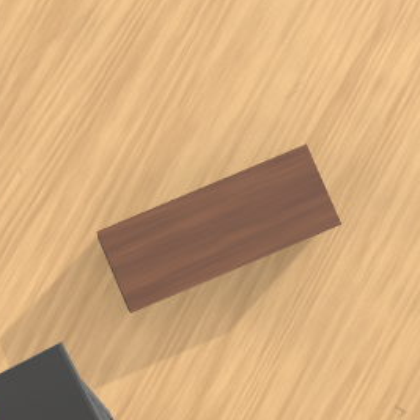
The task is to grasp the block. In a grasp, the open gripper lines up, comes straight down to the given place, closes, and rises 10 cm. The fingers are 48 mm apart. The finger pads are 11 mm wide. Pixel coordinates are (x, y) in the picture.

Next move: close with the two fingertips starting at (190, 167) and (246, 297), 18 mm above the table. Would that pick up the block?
Yes
